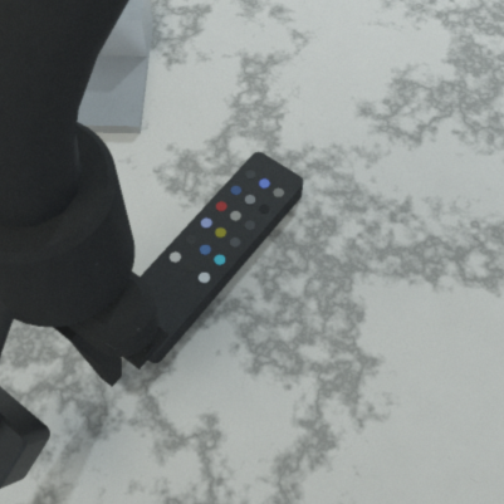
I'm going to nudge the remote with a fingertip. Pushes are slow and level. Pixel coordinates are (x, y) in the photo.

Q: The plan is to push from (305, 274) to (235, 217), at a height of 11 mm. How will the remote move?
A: It slides, and turns counterclockwise by about 20° (seen from above).
